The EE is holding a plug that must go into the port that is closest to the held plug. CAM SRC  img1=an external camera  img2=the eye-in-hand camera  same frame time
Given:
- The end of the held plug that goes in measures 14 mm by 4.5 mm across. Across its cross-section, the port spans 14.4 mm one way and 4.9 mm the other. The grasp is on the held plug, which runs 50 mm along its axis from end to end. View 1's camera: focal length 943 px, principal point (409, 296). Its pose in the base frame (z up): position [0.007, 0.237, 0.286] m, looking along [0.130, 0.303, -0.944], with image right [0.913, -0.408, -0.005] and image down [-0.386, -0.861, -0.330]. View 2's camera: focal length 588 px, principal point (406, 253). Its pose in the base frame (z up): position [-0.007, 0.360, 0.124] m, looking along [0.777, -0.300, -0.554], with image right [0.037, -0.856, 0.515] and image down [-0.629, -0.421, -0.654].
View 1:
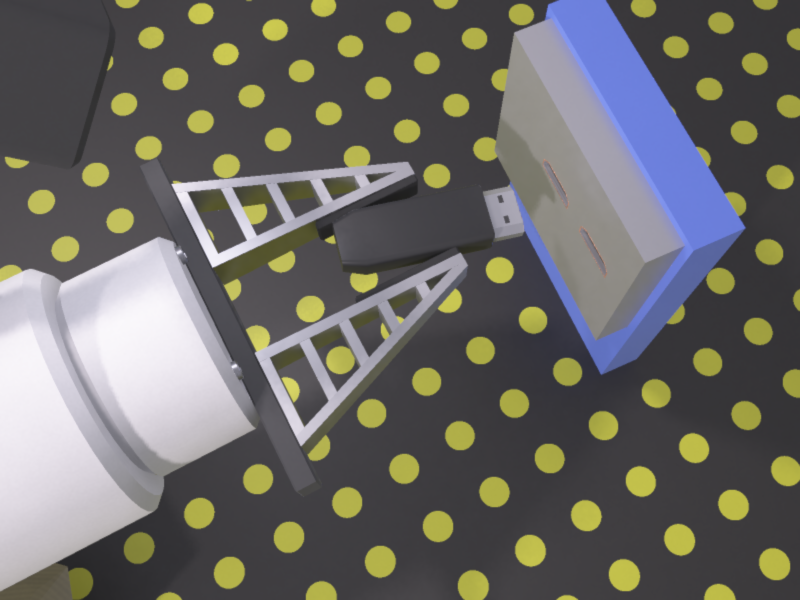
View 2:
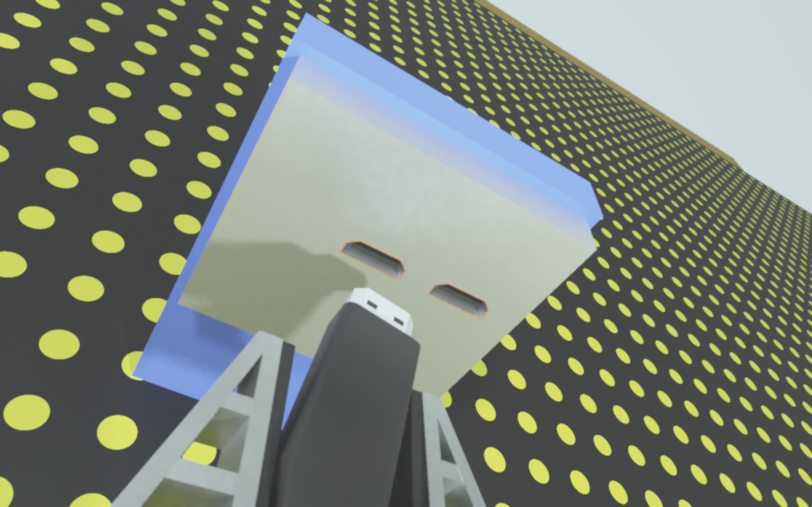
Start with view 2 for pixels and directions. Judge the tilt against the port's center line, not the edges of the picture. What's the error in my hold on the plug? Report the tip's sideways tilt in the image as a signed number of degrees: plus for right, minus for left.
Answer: 8°
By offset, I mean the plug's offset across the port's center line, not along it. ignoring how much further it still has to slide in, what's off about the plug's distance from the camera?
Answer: it's too far
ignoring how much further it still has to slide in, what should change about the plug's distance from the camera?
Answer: make it closer
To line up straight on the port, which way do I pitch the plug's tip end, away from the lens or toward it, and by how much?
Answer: Toward the lens, 7°
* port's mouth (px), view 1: (556, 182)
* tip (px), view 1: (517, 209)
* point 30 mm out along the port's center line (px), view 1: (457, 222)
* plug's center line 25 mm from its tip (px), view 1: (429, 227)
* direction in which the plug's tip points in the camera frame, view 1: [0.97, -0.21, 0.13]
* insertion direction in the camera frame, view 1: [0.91, -0.39, 0.13]
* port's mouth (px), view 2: (375, 258)
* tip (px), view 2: (383, 307)
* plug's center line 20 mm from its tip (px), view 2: (361, 375)
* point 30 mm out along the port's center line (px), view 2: (361, 366)
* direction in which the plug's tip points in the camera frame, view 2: [0.15, -0.51, 0.85]
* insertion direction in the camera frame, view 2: [0.04, -0.63, 0.78]
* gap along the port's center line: 13.5 mm
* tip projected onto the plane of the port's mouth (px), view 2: (387, 264)
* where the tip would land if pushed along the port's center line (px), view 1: (561, 191)
